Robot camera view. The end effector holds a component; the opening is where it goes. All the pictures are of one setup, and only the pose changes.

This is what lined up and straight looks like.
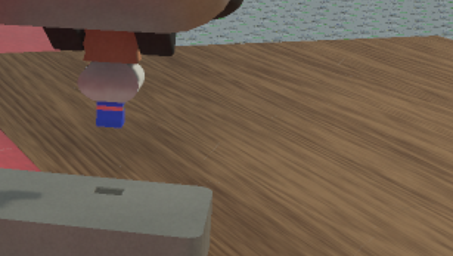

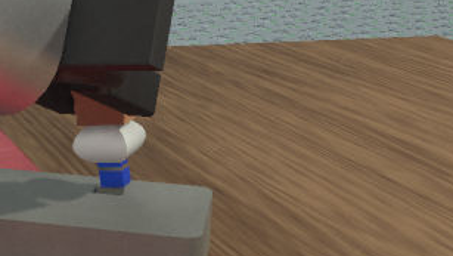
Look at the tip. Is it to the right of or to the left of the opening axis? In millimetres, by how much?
2.5 mm right

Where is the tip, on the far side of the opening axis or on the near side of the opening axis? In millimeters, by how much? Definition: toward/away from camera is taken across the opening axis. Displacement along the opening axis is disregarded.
3.9 mm to the far side

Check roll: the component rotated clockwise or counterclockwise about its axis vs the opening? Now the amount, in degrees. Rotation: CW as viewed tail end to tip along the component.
15.2° clockwise

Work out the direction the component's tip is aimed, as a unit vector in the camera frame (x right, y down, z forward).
[0.17, 0.98, 0.14]

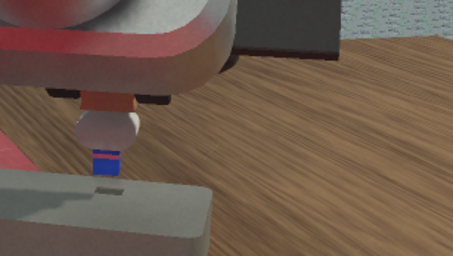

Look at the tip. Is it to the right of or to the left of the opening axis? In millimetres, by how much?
0.8 mm left

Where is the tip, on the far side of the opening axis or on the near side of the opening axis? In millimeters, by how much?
3.8 mm to the near side

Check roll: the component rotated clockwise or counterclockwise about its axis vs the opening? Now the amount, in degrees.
3.7° counterclockwise

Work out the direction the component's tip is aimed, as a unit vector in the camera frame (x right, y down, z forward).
[-0.01, 0.98, 0.19]

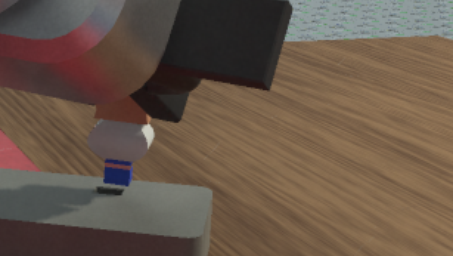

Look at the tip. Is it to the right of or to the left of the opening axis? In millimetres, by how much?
2.9 mm right

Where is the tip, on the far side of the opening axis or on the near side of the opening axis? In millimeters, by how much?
0.4 mm to the near side

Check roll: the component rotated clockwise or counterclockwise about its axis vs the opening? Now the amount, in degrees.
0.3° clockwise

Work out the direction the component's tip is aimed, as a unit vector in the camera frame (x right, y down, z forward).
[-0.05, 0.98, 0.19]

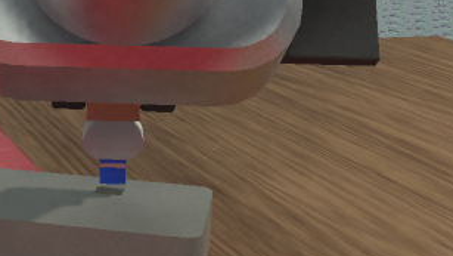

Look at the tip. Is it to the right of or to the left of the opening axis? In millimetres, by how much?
1.2 mm right

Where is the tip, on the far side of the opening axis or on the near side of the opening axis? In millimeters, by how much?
1.9 mm to the near side

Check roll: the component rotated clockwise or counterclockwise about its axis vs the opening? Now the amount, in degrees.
9.6° counterclockwise

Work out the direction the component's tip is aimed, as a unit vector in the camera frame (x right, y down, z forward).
[0.01, 0.98, 0.21]

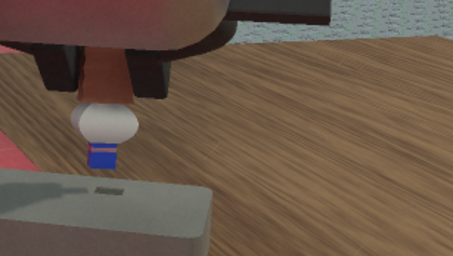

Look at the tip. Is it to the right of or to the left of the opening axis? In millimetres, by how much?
2.5 mm left

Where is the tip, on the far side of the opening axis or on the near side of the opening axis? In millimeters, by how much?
0.9 mm to the far side

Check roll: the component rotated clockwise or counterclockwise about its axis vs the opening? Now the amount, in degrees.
21.3° counterclockwise

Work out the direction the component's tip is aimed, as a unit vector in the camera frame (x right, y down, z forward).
[-0.05, 1.00, 0.06]
